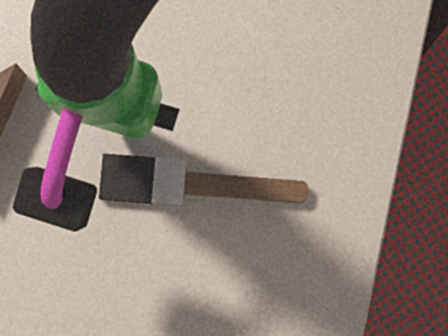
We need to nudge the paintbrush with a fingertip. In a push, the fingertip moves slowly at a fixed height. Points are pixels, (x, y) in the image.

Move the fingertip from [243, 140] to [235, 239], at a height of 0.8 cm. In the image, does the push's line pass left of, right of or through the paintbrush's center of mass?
Right of it

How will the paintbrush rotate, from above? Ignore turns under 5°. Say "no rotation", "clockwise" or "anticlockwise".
clockwise
